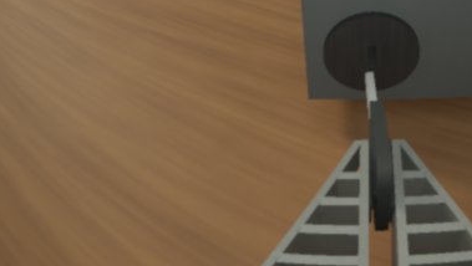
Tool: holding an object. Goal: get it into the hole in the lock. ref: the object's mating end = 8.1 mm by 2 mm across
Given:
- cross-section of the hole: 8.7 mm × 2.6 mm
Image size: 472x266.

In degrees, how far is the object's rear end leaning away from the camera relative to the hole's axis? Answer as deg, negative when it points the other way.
-4

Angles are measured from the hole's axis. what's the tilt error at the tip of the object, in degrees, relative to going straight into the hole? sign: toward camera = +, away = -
-4°
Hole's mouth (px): (371, 56)
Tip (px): (368, 77)
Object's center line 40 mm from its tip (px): (380, 183)
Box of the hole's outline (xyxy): [367, 45, 376, 66]
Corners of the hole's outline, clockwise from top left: (368, 45), (376, 45), (375, 66), (367, 66)
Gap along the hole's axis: 0.96 cm
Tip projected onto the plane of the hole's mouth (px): (367, 56)
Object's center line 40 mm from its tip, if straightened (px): (374, 190)
